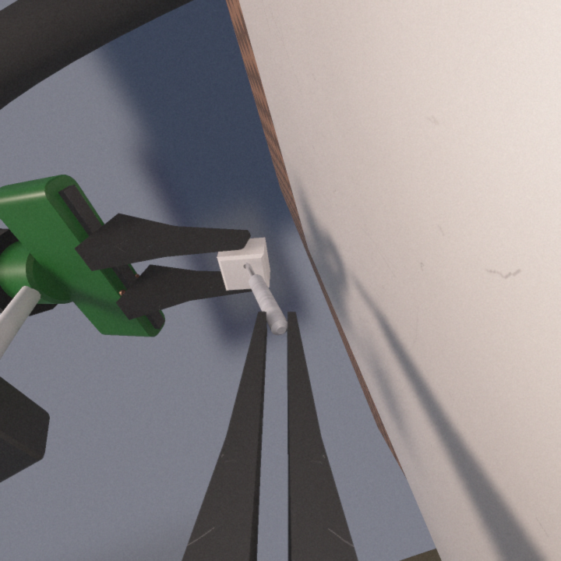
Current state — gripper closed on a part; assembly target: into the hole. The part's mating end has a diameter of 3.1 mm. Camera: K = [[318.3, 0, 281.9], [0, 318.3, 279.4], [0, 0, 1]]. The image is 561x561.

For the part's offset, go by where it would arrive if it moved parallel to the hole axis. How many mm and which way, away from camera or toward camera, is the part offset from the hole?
3.1 mm toward the camera.
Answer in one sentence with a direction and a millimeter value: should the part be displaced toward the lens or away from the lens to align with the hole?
It should be displaced 3.1 mm away from the lens.
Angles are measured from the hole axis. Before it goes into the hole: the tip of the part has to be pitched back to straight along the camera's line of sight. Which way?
Toward the lens
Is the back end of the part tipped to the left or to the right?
right
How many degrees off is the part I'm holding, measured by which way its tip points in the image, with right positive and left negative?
-16°
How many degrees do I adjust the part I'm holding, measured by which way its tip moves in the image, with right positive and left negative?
16°
